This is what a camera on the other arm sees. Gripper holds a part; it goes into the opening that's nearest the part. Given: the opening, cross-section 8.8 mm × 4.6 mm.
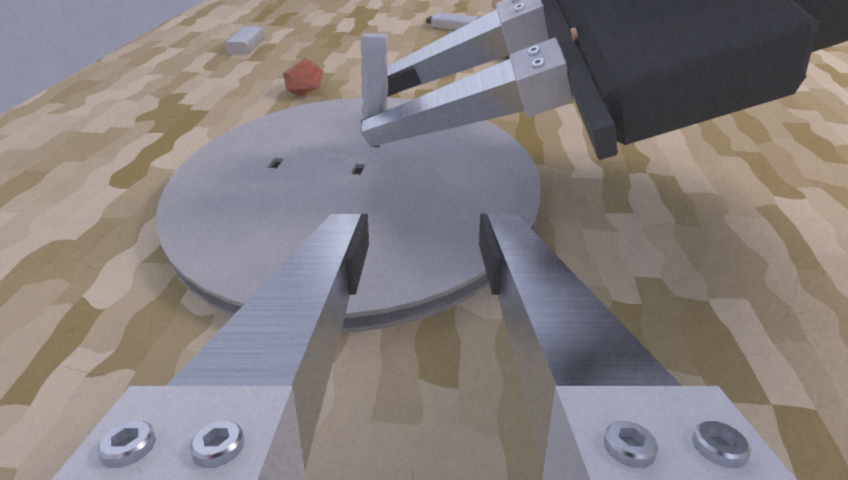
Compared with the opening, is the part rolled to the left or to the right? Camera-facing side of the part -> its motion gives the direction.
Right
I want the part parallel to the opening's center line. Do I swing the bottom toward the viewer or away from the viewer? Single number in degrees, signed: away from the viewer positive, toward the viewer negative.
12
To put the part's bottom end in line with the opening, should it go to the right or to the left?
Left
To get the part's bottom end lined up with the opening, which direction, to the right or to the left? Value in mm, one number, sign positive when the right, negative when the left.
-9.0
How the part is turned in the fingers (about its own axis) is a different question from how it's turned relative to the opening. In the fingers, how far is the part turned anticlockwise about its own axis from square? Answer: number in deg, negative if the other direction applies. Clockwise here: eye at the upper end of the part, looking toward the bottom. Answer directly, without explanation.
-1
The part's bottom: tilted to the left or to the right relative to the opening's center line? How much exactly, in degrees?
5° left
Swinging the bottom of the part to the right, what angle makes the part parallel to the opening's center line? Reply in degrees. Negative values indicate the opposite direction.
5
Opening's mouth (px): (358, 168)
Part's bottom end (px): (375, 144)
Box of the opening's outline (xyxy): [350, 163, 365, 174]
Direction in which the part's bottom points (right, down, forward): [-0.04, 0.88, 0.47]
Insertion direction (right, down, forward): [0.01, 0.76, 0.65]
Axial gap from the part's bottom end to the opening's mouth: 12.1 mm
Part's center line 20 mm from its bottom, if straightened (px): (371, 101)
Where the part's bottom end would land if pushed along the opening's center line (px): (377, 168)
